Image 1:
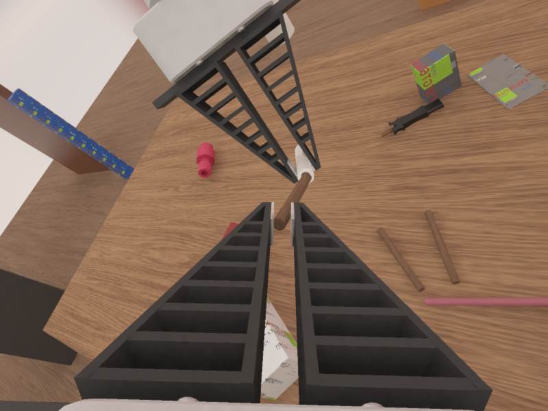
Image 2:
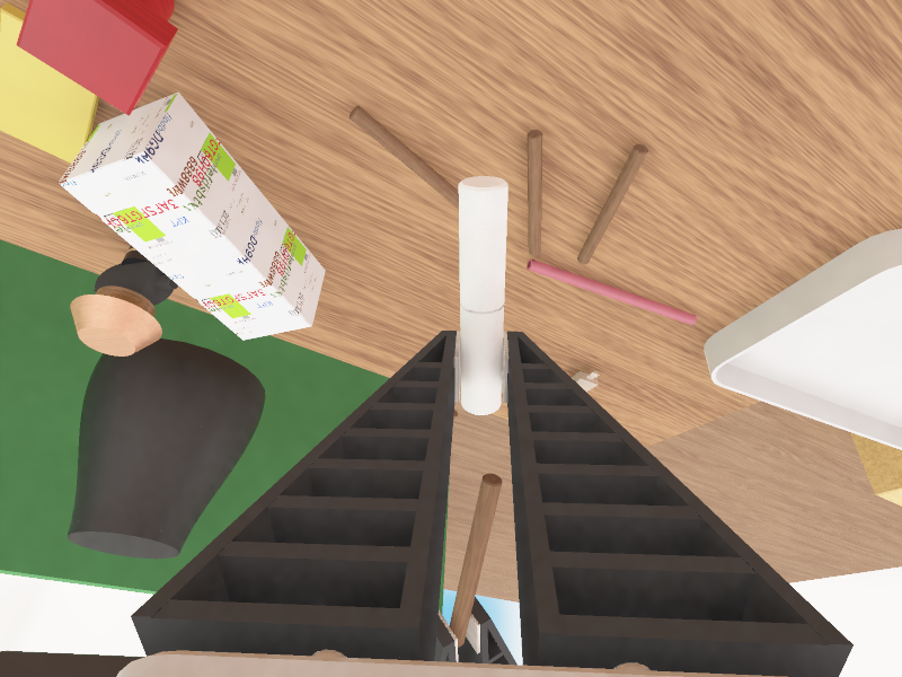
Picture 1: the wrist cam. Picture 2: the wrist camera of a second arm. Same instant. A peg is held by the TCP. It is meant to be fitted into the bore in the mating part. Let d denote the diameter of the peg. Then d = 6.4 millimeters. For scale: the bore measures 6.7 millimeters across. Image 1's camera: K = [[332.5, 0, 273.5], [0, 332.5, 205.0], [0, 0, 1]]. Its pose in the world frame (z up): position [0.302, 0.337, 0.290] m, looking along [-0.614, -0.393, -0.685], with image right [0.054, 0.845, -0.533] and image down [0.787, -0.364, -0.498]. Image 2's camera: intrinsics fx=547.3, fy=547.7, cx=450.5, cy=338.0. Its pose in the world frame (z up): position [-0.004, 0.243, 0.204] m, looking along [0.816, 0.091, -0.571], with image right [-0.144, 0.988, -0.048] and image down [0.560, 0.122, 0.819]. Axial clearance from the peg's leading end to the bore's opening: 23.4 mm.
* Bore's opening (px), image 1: [305, 176]
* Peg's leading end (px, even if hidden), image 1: [306, 177]
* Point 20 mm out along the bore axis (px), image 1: [307, 187]
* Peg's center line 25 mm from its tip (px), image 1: [298, 190]
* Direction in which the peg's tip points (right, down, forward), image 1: [0.27, -0.38, 0.88]
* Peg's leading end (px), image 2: [492, 478]
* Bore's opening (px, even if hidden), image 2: [481, 403]
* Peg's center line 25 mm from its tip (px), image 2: [478, 541]
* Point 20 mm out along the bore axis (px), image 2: [480, 453]
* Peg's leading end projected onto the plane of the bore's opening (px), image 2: [494, 419]
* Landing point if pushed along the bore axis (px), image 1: [304, 165]
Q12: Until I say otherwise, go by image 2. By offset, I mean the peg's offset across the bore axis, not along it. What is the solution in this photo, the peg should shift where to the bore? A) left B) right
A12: A
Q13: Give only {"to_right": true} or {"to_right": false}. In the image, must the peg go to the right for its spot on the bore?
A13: {"to_right": false}
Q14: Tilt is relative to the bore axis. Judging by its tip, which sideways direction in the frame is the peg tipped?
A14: Right
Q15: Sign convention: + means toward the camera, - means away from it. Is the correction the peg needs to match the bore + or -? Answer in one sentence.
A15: The correction is -.
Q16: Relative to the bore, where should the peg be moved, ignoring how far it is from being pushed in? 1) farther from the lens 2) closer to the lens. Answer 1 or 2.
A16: 1
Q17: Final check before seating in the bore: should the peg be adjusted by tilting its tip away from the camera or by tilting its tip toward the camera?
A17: It should be adjusted by tilting its tip 10° toward the camera.
